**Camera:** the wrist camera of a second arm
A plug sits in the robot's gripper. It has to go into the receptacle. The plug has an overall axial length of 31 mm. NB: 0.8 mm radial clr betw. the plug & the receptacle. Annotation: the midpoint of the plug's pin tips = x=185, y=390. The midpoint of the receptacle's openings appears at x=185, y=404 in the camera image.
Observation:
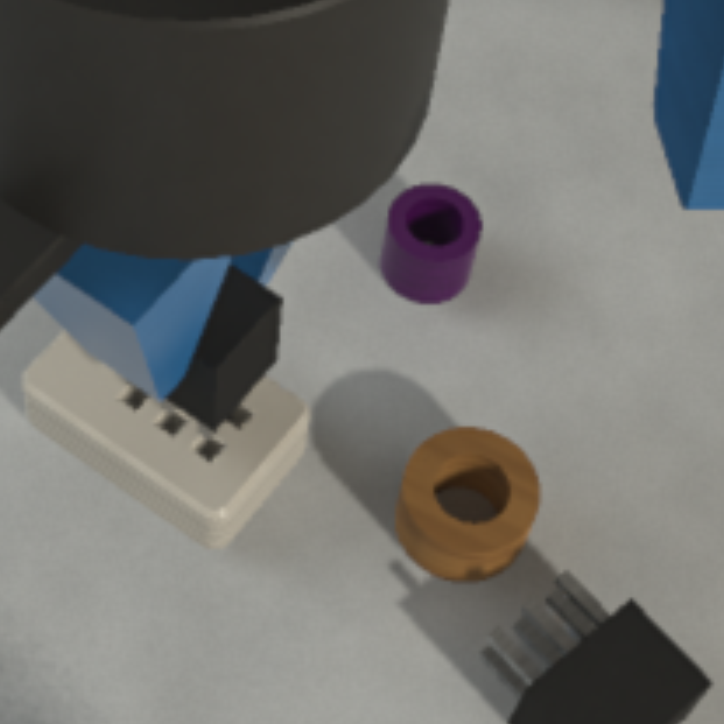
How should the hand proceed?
It's lined up and straight, so slide it straight in.
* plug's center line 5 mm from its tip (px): x=185, y=375
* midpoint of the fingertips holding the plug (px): x=180, y=319
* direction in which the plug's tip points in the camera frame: [-0.03, 0.50, 0.87]
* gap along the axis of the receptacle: 6 mm
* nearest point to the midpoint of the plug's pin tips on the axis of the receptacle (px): x=186, y=389
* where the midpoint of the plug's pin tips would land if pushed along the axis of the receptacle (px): x=184, y=406
